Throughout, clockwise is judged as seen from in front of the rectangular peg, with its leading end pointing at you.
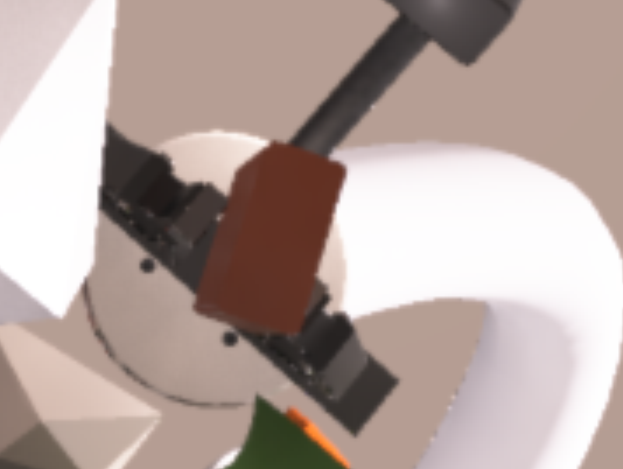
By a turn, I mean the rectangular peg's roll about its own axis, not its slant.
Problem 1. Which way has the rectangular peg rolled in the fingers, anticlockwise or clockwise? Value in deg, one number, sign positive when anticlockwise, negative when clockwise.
23
